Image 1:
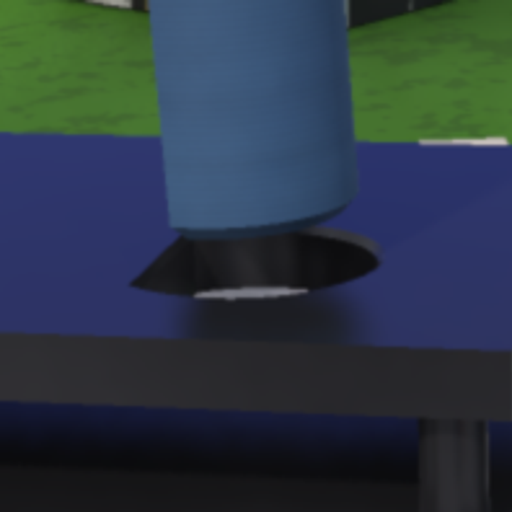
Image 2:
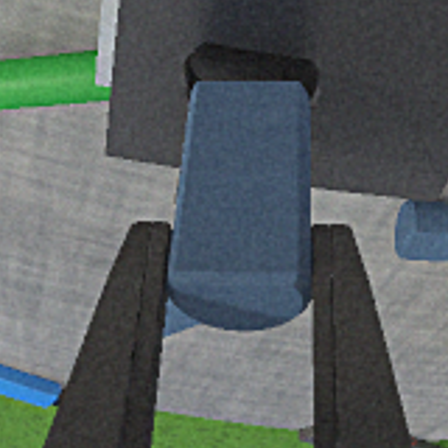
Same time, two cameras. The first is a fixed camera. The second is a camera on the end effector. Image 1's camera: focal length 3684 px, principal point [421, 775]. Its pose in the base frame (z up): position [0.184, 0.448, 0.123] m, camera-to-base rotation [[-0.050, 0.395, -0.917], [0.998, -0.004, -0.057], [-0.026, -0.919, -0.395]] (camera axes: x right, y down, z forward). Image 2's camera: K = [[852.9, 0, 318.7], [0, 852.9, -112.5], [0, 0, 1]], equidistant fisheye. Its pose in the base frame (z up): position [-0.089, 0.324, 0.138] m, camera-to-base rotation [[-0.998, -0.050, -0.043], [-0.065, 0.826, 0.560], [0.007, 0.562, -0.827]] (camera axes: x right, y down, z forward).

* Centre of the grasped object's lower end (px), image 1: [243, 212]
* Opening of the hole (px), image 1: [245, 259]
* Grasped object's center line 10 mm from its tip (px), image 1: [231, 80]
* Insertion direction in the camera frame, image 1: [0.03, 0.92, 0.39]
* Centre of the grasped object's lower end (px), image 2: [250, 100]
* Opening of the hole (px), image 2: [251, 82]
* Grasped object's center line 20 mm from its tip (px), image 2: [243, 207]
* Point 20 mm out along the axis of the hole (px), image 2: [244, 189]
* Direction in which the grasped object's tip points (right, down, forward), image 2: [-0.01, -0.53, 0.85]
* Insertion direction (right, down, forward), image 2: [-0.01, -0.56, 0.83]
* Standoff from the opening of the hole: 3.6 mm
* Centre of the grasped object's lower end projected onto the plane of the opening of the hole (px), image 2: [251, 82]
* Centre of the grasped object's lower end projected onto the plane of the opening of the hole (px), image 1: [245, 259]
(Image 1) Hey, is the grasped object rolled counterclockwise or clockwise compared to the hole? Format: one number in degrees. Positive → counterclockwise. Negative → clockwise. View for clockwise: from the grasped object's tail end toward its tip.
13
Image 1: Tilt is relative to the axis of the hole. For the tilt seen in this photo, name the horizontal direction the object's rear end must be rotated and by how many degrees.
Right, 2°
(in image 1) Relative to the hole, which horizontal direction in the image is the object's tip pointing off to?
Right
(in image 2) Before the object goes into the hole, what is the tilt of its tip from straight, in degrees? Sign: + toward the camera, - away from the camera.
-2°
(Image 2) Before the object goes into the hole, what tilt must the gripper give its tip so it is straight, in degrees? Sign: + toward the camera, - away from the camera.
+2°
